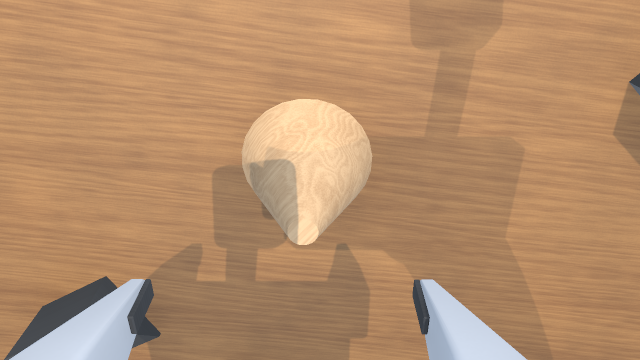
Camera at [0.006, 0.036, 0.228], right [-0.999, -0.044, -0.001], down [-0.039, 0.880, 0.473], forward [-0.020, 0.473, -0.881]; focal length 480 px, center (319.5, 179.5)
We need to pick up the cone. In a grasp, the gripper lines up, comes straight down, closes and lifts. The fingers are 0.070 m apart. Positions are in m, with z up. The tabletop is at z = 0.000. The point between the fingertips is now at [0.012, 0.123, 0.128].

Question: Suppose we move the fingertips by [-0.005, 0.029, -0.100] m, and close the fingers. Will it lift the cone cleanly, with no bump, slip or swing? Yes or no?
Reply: Yes

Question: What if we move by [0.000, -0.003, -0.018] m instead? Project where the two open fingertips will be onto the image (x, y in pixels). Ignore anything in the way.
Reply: [169, 238] and [404, 239]

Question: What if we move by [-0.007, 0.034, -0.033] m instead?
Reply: [212, 298] and [405, 299]

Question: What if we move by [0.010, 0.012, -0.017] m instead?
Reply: [142, 278] and [366, 278]

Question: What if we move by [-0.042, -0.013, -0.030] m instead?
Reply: [311, 196] and [534, 196]

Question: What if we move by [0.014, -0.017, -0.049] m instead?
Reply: [149, 149] and [354, 150]

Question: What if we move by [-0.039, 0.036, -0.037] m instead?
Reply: [299, 299] and [486, 300]

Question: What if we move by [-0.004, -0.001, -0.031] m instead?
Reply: [194, 220] and [409, 220]

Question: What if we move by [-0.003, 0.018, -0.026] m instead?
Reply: [193, 277] and [402, 277]
